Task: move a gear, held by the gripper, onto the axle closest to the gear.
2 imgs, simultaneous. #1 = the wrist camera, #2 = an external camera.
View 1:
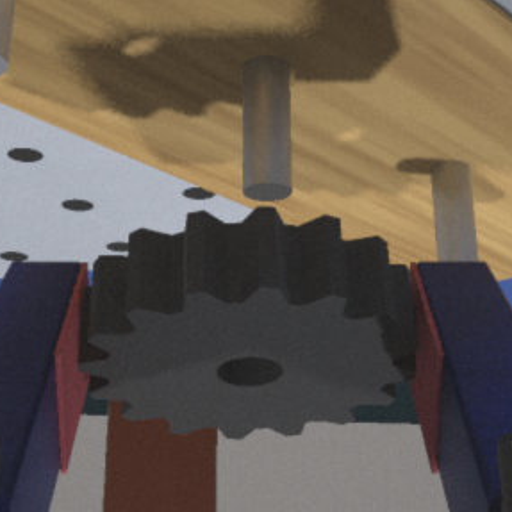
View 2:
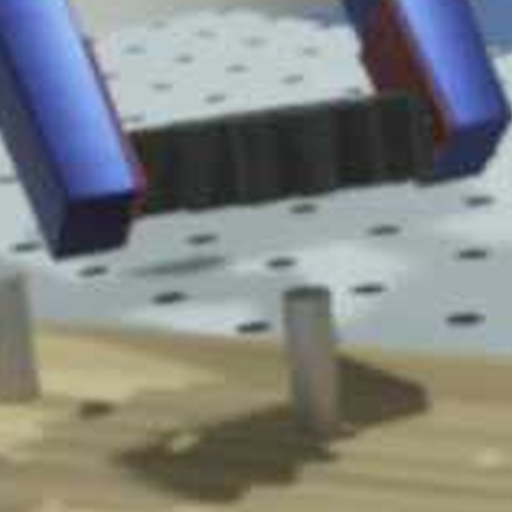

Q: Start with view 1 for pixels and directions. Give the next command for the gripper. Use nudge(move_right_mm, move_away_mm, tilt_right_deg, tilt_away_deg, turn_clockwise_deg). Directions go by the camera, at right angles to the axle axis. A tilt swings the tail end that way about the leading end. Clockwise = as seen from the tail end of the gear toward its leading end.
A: nudge(2.8, 0.5, -1, 11, 0)
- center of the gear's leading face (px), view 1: [247, 295]
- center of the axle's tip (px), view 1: [267, 192]
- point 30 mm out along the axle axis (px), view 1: [269, 408]
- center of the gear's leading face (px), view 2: [277, 191]
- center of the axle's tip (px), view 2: [306, 292]
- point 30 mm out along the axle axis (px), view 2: [287, 83]
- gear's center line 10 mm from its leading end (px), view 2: [266, 119]
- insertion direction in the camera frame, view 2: [0.08, 0.95, 0.30]
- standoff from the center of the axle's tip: 15.2 mm
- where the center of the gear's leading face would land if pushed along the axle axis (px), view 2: [287, 295]
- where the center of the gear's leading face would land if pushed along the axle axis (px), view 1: [247, 191]
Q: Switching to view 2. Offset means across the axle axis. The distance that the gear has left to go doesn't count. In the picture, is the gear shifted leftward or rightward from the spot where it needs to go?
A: It's shifted leftward.
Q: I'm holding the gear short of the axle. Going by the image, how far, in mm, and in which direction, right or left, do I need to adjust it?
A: 2.7 mm, right
